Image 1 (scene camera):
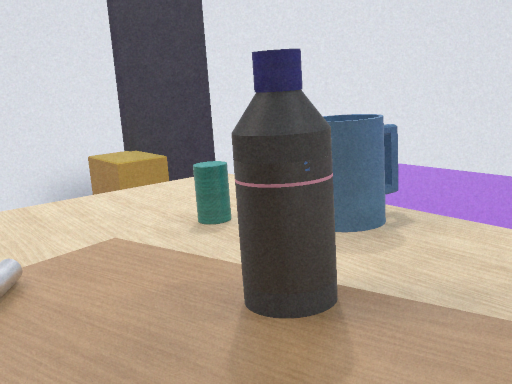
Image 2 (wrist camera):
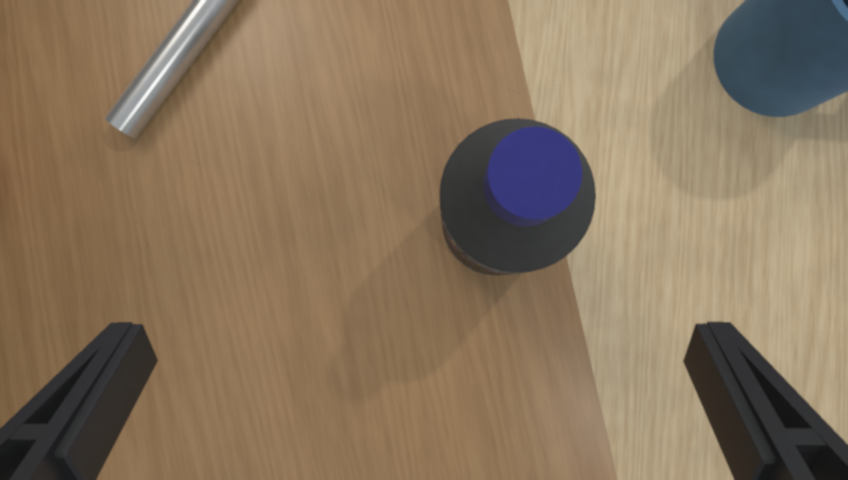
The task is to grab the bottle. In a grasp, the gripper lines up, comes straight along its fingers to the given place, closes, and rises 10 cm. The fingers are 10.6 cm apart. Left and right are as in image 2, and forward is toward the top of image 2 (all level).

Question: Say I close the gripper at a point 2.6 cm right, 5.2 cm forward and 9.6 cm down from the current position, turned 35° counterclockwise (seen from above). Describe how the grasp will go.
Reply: It's held firmly, and lifts cleanly.
